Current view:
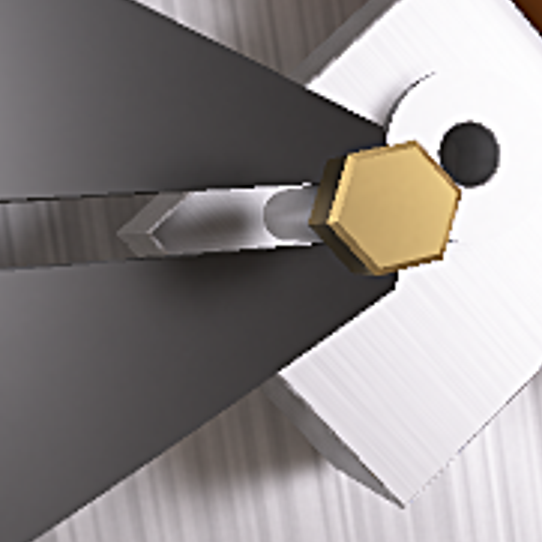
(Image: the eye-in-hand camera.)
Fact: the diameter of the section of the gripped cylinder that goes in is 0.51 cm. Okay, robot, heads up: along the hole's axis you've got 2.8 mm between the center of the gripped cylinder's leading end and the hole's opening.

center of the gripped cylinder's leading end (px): (288, 215)
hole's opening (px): (469, 154)
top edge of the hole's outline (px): (465, 122)
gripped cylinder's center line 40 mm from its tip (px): (388, 208)
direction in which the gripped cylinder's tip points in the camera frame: [-0.15, 0.05, 0.99]
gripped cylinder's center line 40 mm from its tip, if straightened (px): (425, 206)
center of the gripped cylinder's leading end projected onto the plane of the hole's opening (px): (281, 215)
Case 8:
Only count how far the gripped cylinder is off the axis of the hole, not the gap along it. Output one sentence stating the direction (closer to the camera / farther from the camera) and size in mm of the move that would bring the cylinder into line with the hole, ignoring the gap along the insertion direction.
Move it 21 mm farther from the camera.
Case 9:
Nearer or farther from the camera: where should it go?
farther
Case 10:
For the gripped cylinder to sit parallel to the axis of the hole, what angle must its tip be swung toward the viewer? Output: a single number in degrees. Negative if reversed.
4
